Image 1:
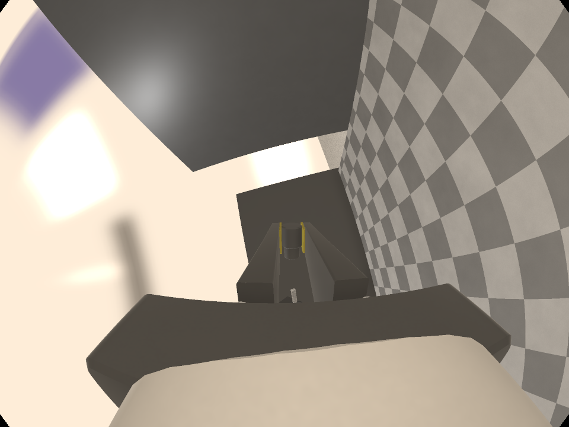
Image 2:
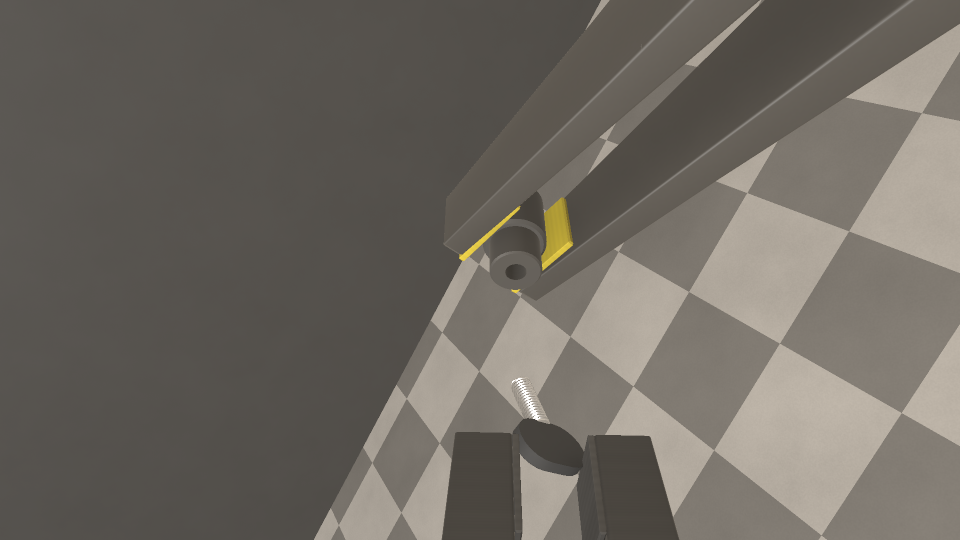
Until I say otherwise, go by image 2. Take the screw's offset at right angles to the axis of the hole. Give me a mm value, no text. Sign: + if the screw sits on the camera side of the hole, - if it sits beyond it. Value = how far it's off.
-1.1
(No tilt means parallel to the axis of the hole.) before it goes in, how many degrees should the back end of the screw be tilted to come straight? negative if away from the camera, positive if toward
-5.9°
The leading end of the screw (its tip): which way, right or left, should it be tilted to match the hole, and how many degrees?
Right, 16.4°
